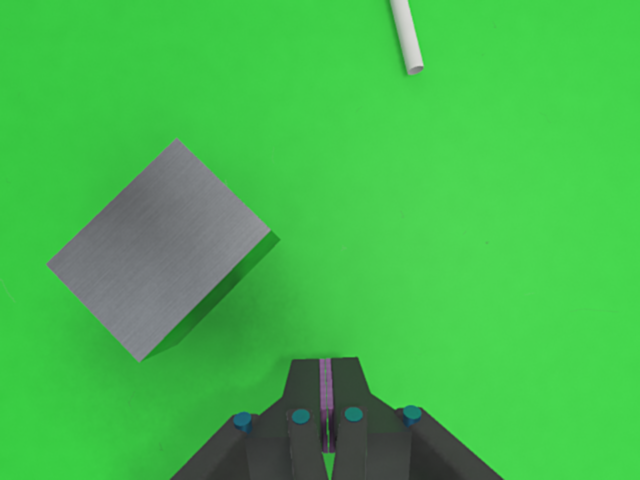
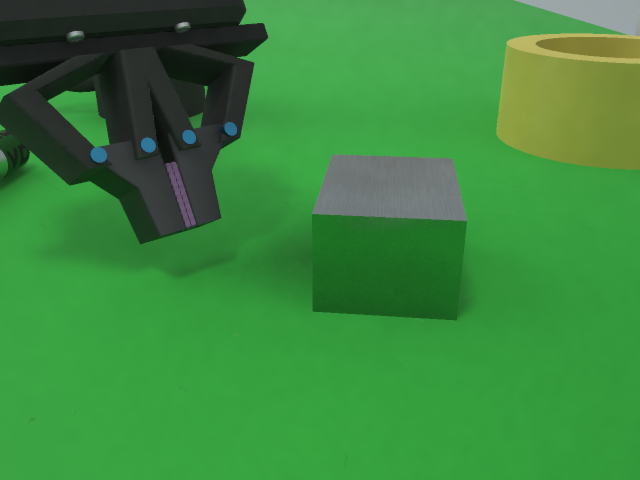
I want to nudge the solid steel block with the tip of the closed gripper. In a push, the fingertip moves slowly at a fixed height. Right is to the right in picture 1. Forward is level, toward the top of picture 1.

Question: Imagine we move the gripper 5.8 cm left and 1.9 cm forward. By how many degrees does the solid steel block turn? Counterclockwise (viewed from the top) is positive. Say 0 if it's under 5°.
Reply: -33

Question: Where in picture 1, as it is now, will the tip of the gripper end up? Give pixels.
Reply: (151, 320)

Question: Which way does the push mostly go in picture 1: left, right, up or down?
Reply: left

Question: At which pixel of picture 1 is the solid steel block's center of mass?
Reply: (177, 250)

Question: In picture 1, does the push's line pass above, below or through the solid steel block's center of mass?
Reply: Below it
